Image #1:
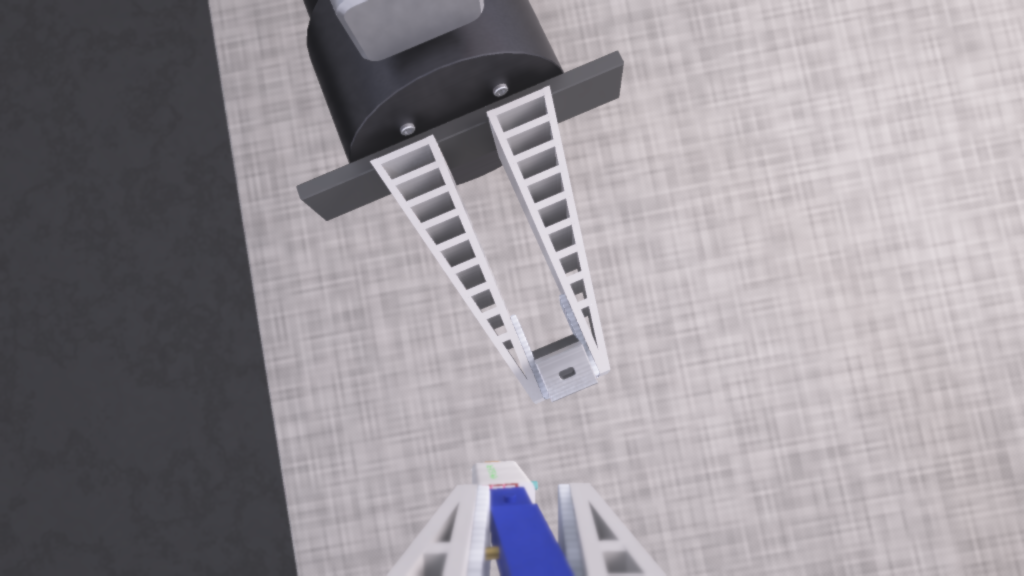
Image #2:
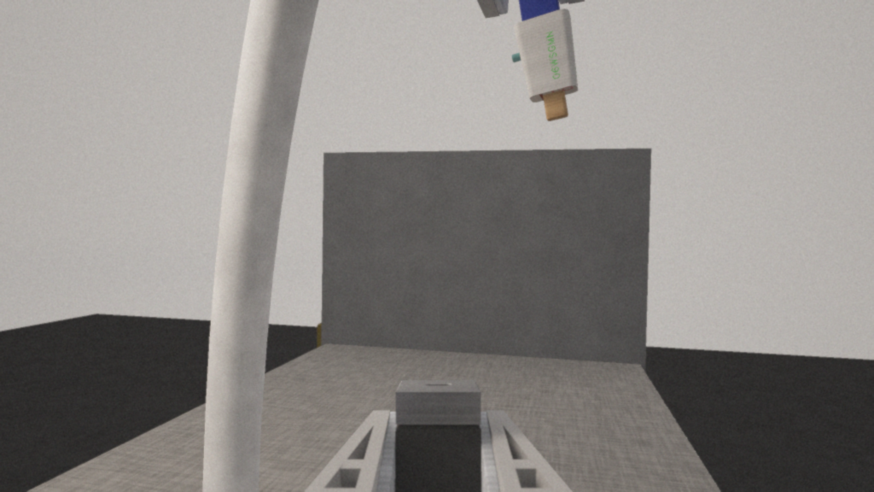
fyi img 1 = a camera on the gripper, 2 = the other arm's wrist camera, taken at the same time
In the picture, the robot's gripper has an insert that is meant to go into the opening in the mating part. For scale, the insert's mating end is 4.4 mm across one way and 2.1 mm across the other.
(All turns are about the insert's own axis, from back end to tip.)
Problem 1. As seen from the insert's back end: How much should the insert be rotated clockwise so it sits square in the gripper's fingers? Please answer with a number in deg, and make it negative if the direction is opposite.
0
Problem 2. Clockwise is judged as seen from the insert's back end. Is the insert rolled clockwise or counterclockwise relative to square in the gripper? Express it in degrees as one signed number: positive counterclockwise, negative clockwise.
0
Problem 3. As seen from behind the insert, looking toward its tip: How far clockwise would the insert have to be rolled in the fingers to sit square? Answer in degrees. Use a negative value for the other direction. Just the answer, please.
0
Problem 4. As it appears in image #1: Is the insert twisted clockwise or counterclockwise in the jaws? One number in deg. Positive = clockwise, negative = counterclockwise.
0
